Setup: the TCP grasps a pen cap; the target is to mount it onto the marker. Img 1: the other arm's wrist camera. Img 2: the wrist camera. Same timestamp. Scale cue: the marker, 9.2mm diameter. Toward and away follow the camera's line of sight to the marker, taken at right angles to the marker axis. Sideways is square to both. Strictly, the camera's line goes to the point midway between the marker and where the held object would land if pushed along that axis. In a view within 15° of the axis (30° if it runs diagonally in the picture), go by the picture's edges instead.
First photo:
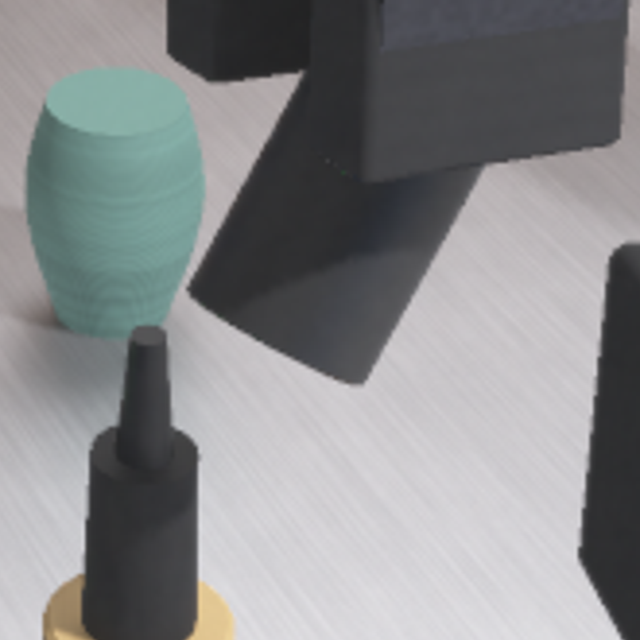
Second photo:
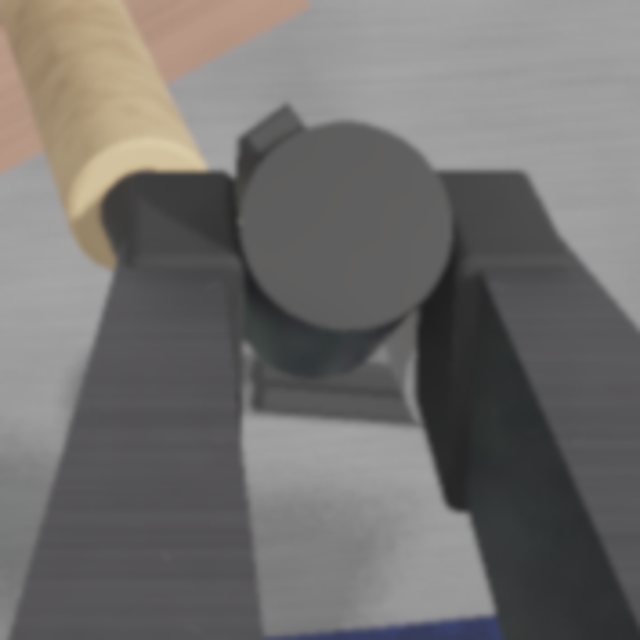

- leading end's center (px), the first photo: [273, 339]
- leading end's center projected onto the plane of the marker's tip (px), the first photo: [270, 387]
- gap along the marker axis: 4.2 mm

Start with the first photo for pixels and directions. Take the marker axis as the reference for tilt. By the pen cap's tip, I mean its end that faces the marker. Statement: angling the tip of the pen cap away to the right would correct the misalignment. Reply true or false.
true
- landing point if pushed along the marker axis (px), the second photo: [302, 275]
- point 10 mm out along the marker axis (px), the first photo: [152, 220]
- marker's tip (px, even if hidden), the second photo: [197, 337]

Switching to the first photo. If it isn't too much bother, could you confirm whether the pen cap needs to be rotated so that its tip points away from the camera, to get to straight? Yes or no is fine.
Yes

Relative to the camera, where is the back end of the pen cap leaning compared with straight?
Away from the camera

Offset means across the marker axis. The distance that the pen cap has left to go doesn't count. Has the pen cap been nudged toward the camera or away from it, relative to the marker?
Toward it

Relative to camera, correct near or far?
Far
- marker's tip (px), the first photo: [148, 335]
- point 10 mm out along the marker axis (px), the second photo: [220, 393]
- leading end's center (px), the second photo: [313, 296]
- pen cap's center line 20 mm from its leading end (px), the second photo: [328, 264]

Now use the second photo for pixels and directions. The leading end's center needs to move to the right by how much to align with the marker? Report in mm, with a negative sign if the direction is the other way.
-10.8

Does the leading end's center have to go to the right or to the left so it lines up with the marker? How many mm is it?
left, 10.8 mm
